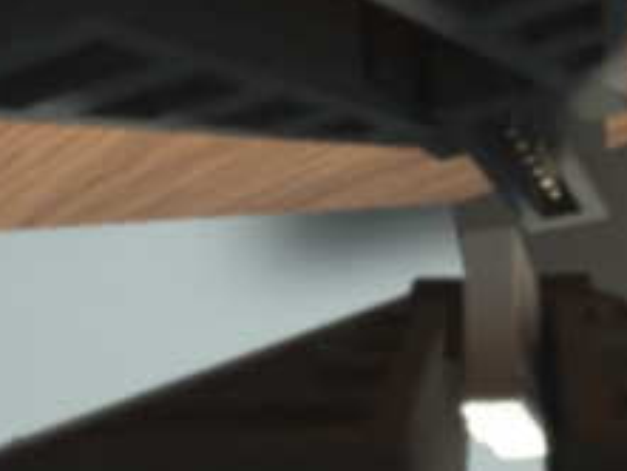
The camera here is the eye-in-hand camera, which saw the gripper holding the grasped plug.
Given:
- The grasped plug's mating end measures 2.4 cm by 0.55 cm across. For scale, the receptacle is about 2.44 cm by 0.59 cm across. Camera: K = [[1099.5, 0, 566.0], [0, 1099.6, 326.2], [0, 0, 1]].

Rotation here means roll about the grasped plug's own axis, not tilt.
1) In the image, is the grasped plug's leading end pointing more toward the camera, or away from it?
away
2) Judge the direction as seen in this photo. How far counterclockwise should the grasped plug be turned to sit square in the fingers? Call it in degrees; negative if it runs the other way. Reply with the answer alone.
-8.0
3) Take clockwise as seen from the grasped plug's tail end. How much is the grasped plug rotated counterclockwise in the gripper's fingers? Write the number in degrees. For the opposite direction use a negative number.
+8.0
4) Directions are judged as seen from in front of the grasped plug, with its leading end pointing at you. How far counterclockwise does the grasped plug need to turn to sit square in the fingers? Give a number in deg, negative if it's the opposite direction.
+8.0
